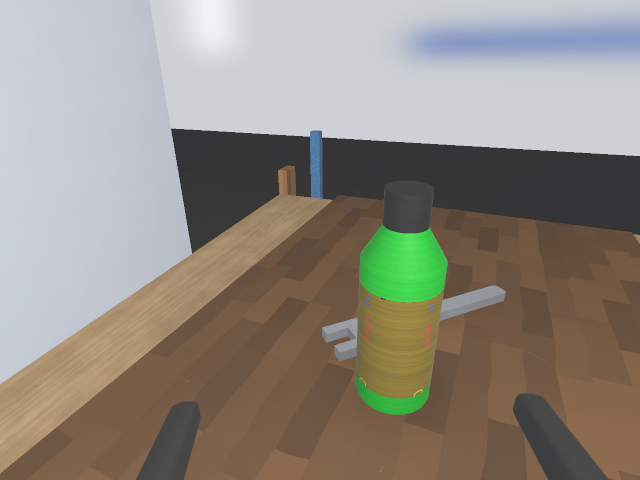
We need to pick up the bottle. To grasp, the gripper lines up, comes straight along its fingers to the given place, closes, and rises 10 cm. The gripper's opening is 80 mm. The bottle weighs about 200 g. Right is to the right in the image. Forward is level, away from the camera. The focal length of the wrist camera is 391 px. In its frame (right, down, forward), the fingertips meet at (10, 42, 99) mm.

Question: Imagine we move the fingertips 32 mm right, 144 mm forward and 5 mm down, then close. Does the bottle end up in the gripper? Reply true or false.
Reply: true

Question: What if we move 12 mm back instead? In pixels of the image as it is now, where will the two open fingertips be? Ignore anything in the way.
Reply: (185, 453) and (537, 444)

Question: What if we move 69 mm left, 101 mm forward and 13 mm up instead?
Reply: (110, 218) and (279, 215)

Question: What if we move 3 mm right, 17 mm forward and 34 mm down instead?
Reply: (238, 442) and (480, 436)
